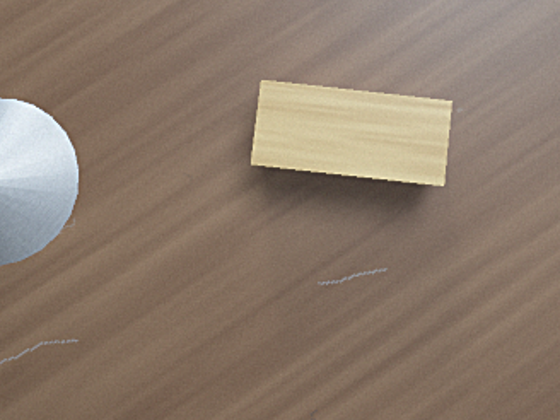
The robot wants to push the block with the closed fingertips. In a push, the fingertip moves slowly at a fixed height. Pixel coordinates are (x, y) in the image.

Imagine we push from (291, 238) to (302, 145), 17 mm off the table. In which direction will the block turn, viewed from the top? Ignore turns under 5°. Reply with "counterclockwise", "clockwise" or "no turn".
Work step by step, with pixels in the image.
In the image, it goes mostly up.
The center of mass is at (351, 134).
The push's line passes left of the center of mass.
Pushing up, left of the center of mass, turns it clockwise.
Answer: clockwise
